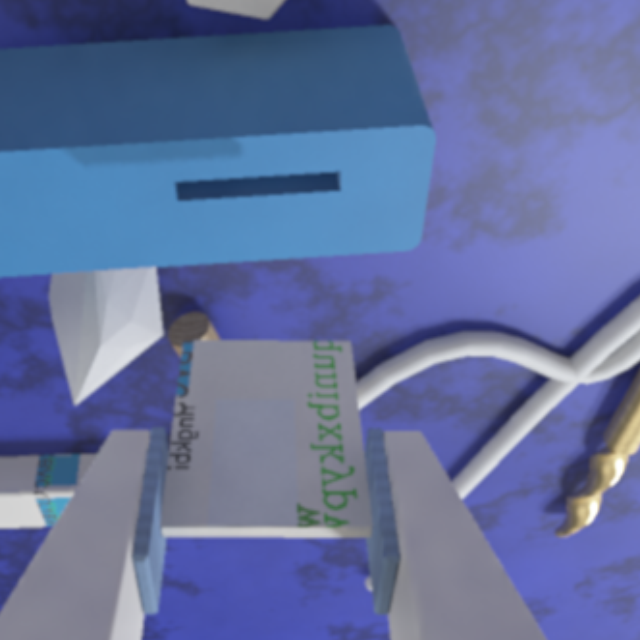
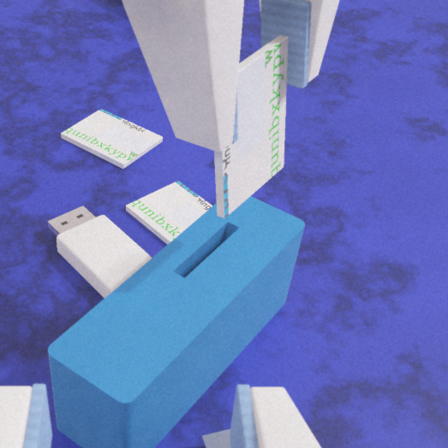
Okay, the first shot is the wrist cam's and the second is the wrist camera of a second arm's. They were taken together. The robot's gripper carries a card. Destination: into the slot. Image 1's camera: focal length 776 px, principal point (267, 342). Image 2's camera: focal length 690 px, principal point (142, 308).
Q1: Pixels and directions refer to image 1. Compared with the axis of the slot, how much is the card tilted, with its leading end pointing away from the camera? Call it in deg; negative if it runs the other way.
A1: 8

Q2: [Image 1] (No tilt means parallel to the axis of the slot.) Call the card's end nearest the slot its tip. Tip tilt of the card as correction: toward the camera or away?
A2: As correction, the tip should be tilted 8° toward the camera.

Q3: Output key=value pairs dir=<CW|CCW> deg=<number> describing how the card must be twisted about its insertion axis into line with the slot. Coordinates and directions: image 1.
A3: dir=CCW deg=2

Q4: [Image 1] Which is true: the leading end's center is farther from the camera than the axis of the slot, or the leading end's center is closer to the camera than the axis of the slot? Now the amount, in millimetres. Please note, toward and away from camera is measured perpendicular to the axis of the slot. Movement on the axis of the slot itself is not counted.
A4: Farther, 10.0 mm

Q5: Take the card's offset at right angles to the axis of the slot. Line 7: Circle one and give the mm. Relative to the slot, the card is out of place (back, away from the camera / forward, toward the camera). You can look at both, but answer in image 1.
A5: Back, away from the camera, 10.0 mm

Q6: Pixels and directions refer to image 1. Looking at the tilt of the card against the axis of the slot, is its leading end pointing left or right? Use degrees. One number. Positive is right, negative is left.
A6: 3
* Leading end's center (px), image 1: (267, 345)
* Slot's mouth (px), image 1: (258, 186)
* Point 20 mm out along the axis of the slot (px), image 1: (265, 276)
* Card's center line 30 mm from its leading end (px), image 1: (266, 517)
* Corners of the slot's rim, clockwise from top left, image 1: (174, 181), (341, 171), (340, 191), (177, 201)
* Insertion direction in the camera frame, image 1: [-0.05, -0.75, 0.66]
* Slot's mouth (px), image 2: (207, 248)
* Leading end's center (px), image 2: (251, 191)
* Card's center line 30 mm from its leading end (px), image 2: (251, 68)
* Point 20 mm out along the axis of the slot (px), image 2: (214, 187)
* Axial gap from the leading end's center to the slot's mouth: 23.9 mm
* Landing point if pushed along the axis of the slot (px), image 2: (238, 266)
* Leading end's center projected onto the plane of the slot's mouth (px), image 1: (259, 235)
